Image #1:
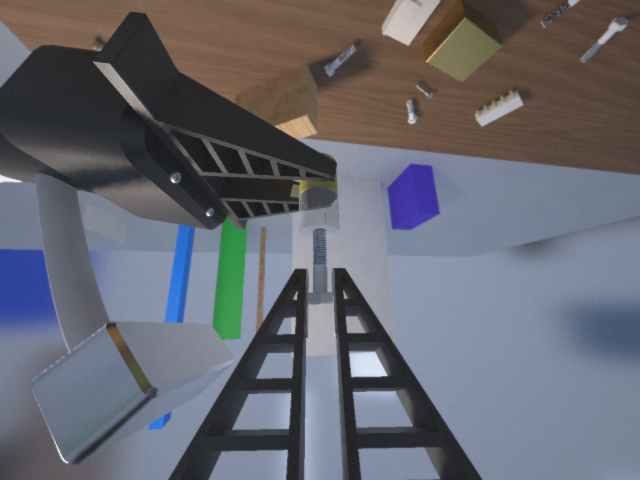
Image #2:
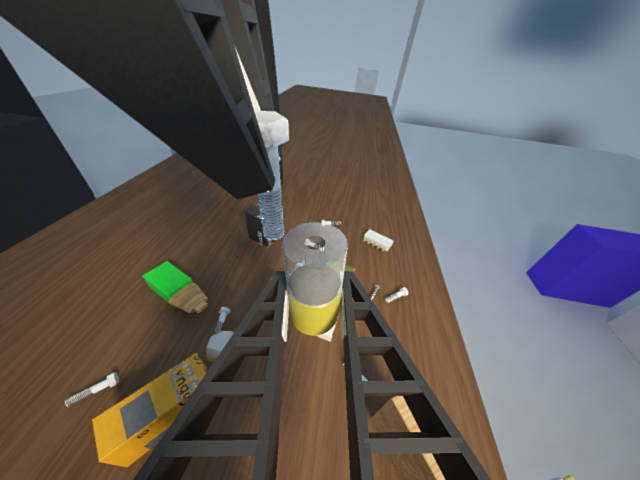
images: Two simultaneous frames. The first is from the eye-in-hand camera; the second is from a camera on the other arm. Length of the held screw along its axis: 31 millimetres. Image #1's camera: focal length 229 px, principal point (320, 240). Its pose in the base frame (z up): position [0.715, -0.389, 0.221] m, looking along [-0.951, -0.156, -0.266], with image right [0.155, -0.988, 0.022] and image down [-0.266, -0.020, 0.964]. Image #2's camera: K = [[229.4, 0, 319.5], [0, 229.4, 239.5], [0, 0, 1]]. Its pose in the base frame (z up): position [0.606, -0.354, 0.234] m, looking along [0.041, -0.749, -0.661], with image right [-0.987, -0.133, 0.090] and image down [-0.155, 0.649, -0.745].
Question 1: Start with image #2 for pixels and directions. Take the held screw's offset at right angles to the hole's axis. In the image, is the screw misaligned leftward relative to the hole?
Yes

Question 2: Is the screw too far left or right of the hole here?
left

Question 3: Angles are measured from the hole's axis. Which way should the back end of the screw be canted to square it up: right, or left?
It should be canted left.

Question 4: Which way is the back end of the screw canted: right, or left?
It's canted right.
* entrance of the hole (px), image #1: (319, 233)
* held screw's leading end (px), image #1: (319, 230)
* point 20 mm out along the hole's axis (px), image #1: (320, 273)
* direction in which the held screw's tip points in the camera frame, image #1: [-0.01, -0.95, 0.31]
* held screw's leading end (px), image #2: (274, 233)
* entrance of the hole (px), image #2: (314, 242)
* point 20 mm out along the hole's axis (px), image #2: (315, 181)
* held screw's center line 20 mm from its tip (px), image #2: (266, 168)
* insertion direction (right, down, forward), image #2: [-0.02, 0.74, 0.67]
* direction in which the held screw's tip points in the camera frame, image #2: [-0.05, 0.74, 0.67]
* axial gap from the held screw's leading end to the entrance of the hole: 3 mm
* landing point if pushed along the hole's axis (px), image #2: (275, 242)
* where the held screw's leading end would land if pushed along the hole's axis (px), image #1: (319, 223)
